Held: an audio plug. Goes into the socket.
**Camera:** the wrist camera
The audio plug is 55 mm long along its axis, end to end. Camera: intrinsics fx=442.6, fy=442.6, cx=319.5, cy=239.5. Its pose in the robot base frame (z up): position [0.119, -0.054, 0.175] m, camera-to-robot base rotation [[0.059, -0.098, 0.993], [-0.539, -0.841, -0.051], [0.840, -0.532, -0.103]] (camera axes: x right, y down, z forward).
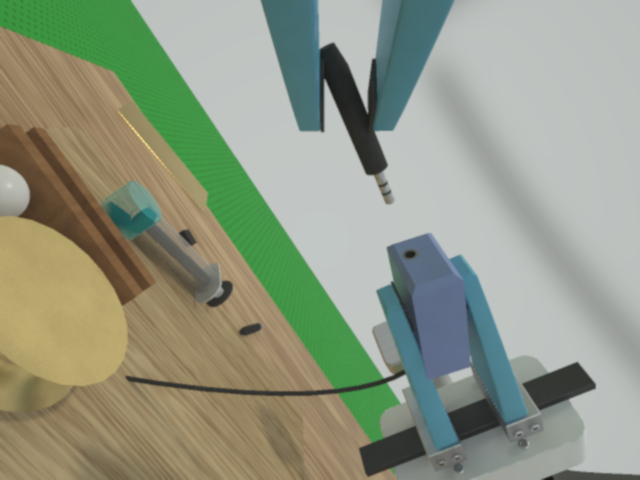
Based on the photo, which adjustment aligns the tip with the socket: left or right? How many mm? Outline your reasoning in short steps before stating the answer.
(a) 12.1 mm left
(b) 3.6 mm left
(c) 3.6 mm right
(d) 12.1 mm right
Tip at (390, 202), socket at (410, 254)
Gap along the axis ≈ 25.0 mm
Pushed straight in, it lands at (400, 256)
Its miss has a component of 9.5 px left
Scale that way ≈ 2.67 px/mm
Offset = 9.5 / 2.67 = 3.6 mm
Answer: c
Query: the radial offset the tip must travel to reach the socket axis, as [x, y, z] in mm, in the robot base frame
[-0.4, -1.3, 3.3]
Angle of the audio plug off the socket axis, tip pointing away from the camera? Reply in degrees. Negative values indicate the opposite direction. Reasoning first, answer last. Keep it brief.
If it were straight, the audio plug would be seen about 56° from end-on
It's seen about 60° from end-on
Its rear end leans 60 - 56 = 4° farther from the camera, so its tip points closer to the camera
Answer: -4
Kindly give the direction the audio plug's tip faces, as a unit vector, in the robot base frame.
[0.45, -0.89, -0.11]
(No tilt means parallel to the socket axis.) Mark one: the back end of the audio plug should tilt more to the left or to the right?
right
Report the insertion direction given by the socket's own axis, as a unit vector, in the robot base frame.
[0.53, -0.81, -0.26]
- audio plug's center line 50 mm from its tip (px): (333, 64)
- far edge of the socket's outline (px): (409, 250)
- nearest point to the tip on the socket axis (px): (400, 200)
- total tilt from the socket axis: 11 deg
